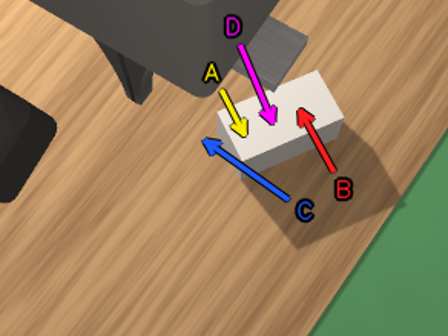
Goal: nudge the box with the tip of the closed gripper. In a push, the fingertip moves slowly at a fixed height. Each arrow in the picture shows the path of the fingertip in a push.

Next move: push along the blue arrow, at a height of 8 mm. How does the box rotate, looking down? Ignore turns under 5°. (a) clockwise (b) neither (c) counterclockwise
a
